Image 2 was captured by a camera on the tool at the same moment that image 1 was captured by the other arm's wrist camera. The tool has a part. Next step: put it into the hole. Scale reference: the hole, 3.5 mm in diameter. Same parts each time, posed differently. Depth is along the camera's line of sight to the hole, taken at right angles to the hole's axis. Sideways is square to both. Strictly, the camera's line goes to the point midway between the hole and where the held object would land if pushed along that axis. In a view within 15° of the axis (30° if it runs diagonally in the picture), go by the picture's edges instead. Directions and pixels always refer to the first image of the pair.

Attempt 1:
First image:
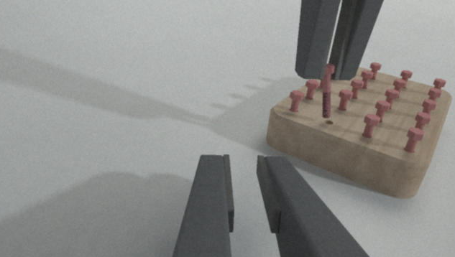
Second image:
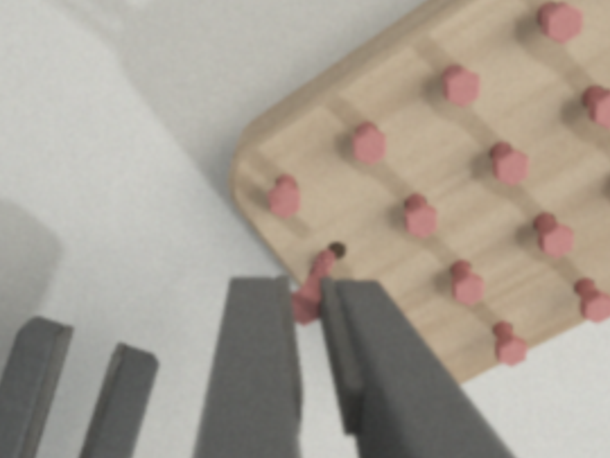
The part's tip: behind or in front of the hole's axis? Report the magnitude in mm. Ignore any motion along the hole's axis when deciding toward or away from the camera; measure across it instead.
1.1 mm in front
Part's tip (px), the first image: (326, 116)

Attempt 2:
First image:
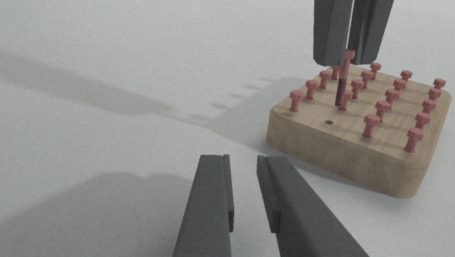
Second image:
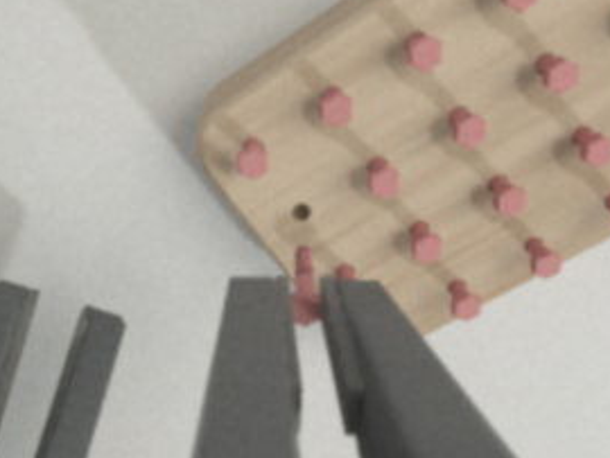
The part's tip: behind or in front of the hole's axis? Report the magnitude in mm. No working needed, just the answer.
2.3 mm in front
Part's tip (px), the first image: (338, 105)
